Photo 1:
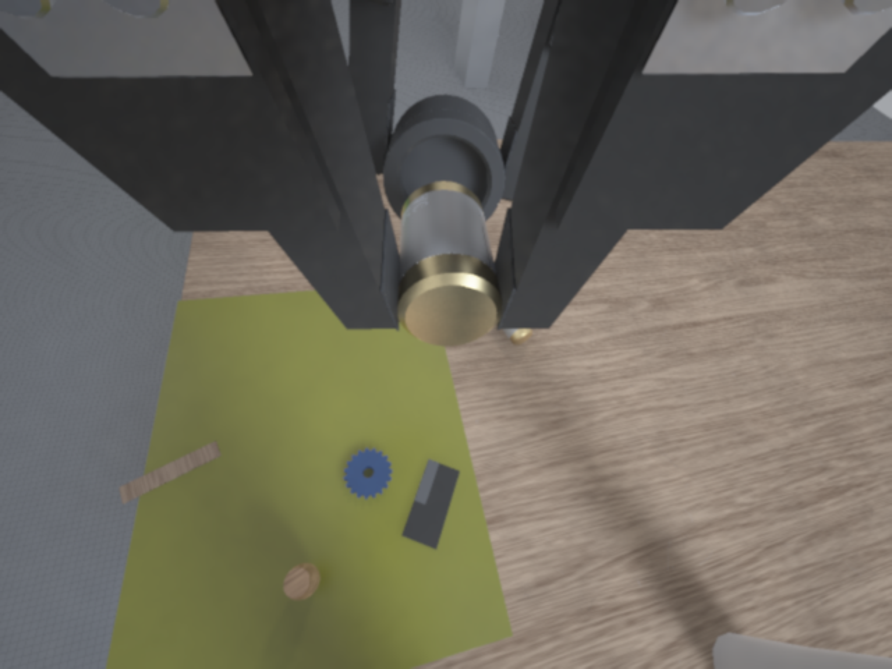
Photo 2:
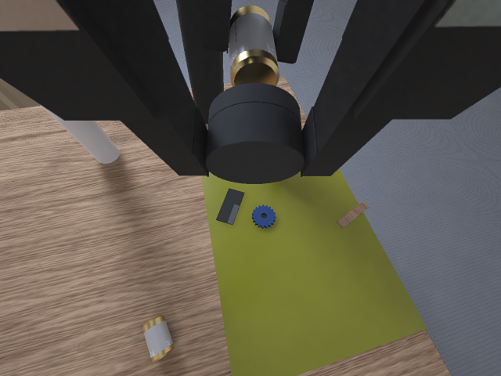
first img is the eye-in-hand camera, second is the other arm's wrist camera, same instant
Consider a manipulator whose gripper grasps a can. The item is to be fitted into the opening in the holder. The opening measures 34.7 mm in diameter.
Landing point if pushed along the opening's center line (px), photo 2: (255, 117)
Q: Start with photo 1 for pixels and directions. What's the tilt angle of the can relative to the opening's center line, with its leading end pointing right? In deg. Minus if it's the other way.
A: -3.4
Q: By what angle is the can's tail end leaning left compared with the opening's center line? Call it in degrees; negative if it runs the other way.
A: -3.4
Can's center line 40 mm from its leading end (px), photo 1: (449, 300)
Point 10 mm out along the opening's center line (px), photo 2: (254, 102)
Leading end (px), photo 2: (255, 81)
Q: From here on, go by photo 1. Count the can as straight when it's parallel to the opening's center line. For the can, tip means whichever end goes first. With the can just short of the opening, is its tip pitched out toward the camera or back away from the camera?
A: Out toward the camera
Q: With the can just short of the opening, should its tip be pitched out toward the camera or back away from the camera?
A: Back away from the camera
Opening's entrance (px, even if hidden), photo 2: (254, 118)
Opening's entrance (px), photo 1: (443, 185)
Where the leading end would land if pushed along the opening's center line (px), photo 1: (442, 184)
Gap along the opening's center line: 24.3 mm
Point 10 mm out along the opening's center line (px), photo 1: (443, 198)
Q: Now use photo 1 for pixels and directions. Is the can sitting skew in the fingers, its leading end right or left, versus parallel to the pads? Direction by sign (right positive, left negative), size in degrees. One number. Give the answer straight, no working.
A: -3.3
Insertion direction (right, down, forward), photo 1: [0.00, -0.73, 0.68]
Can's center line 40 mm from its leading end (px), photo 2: (250, 35)
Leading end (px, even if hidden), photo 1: (442, 217)
